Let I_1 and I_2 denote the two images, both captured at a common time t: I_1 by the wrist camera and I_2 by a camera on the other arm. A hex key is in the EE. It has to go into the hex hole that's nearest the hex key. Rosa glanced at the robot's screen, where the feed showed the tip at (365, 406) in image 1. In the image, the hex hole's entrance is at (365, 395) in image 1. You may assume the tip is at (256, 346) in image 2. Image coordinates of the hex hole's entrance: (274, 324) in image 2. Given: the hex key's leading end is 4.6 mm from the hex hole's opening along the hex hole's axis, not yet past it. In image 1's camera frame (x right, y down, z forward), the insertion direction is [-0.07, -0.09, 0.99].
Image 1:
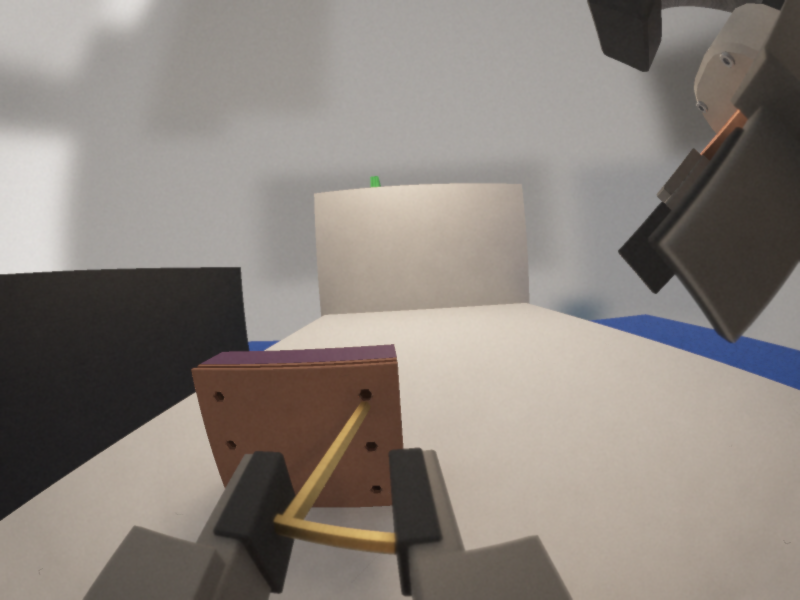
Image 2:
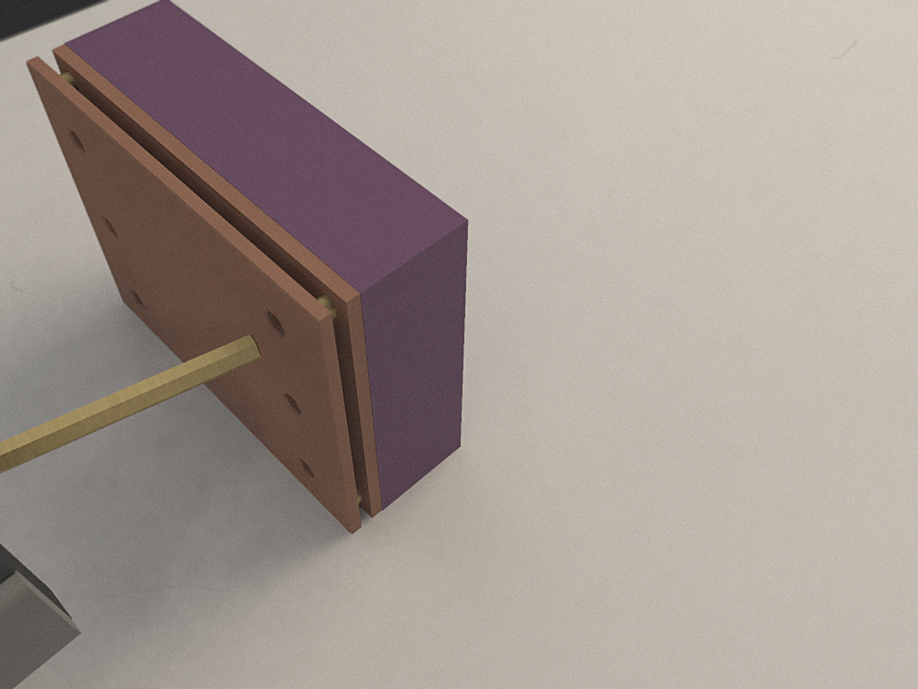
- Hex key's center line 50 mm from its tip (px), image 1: (321, 474)
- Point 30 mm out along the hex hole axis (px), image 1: (362, 427)
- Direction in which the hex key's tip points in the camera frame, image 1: [0.15, -0.10, 0.98]
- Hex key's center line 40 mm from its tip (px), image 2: (45, 438)
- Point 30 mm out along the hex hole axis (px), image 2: (136, 415)
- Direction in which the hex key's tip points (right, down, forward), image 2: [0.85, -0.40, 0.33]
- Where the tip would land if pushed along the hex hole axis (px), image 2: (275, 333)
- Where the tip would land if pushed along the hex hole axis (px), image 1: (365, 401)

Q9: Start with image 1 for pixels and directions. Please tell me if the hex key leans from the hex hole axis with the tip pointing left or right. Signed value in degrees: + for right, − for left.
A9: 12.4

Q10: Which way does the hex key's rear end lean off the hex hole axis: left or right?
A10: Left

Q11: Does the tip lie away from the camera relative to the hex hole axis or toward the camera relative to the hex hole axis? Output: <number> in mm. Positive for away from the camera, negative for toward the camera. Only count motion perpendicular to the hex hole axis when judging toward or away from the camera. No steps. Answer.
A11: 3

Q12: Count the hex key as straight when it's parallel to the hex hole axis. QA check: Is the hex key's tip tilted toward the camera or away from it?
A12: The tip is tilted 2.2° toward the camera.

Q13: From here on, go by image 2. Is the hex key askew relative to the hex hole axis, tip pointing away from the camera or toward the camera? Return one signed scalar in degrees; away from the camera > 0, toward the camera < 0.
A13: -7.5

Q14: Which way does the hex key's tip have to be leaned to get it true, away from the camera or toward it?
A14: Away
